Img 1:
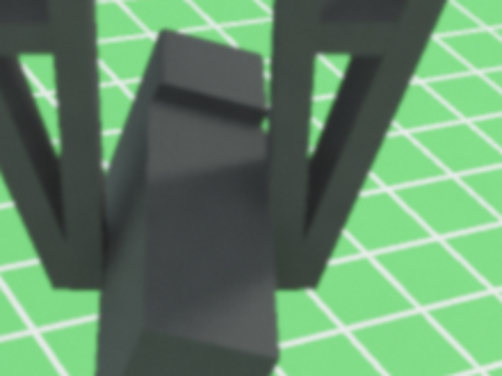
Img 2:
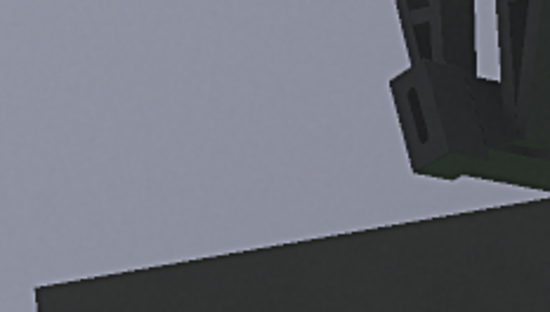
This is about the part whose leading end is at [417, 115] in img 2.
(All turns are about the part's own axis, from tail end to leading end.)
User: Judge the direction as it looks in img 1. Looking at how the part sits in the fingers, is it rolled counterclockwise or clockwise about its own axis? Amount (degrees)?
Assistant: clockwise, 18.0°
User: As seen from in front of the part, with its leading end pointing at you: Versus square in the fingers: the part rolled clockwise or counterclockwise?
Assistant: counterclockwise
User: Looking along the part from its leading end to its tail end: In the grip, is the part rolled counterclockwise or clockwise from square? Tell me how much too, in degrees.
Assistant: counterclockwise, 18.0°
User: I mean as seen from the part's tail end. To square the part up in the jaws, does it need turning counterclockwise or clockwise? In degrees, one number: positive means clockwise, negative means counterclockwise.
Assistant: -18.0
